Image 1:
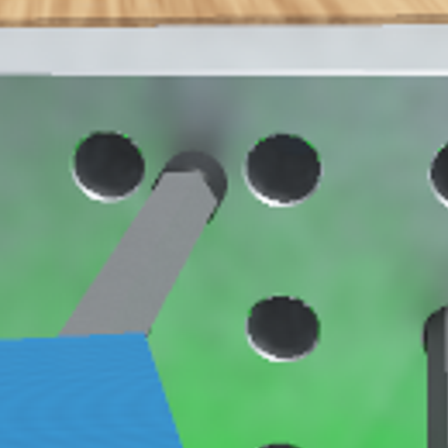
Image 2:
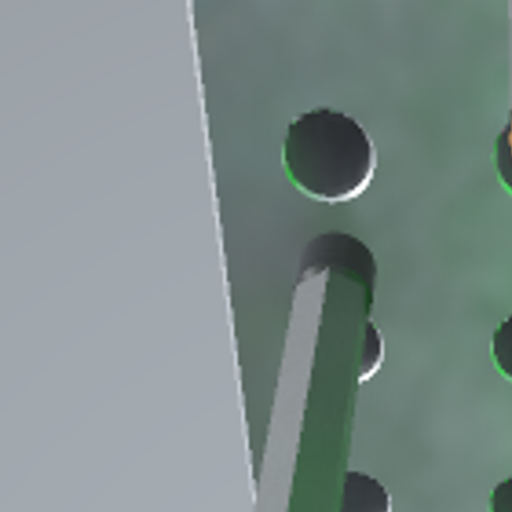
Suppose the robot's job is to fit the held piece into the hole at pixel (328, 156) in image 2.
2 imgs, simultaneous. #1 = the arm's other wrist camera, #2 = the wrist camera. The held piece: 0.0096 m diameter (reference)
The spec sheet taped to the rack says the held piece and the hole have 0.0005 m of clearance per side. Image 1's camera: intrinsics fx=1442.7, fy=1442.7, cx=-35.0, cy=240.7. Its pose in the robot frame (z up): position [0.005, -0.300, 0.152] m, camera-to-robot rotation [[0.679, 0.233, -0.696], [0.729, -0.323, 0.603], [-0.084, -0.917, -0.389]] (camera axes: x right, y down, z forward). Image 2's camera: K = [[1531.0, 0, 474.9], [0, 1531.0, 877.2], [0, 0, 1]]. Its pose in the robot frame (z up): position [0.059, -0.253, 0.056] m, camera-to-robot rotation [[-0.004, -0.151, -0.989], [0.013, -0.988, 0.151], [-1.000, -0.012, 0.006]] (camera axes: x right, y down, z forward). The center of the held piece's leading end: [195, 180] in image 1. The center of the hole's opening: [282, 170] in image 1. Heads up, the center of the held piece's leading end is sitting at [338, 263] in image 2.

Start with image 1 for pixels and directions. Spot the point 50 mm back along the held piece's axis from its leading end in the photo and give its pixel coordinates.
[109, 324]

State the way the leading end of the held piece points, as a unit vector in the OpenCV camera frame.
[0.33, -0.37, 0.87]

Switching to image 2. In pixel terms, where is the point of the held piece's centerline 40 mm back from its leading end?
[304, 469]

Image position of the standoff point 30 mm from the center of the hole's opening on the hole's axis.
[307, 287]

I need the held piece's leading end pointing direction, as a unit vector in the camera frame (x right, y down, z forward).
[0.04, -0.81, 0.59]

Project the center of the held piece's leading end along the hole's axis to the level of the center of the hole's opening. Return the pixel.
[340, 251]

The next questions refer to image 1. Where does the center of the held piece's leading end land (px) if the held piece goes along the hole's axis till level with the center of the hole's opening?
[198, 172]

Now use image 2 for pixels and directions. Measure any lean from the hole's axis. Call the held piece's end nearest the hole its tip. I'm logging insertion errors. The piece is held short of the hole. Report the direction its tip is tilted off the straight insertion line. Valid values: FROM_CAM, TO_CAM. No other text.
TO_CAM

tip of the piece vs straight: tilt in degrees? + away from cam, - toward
-3°

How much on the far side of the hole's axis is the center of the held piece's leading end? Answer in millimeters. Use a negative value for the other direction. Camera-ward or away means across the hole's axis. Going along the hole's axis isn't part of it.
11.7

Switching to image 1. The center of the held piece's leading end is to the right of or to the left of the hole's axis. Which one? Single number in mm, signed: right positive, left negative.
-11.4

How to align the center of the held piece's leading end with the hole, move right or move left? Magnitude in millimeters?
Right, 11.4 mm
